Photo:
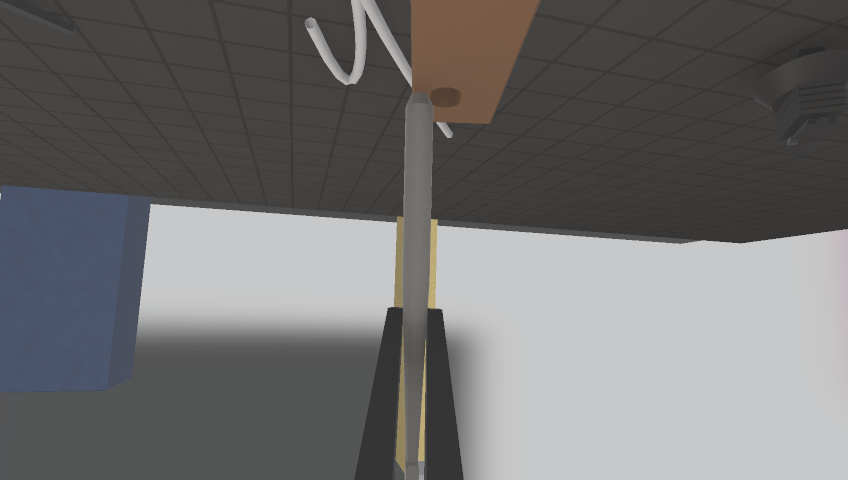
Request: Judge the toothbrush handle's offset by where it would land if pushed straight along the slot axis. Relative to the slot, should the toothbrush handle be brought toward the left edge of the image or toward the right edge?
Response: It should be brought toward the right edge.

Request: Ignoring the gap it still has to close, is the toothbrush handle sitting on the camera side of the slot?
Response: Yes

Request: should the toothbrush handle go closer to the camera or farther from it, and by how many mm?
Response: farther from the camera, 3 mm

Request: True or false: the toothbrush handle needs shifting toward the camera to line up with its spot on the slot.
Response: False

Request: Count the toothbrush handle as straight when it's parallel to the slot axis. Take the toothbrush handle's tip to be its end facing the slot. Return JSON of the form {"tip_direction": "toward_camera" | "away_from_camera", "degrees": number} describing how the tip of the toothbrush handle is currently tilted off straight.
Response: {"tip_direction": "toward_camera", "degrees": 9}
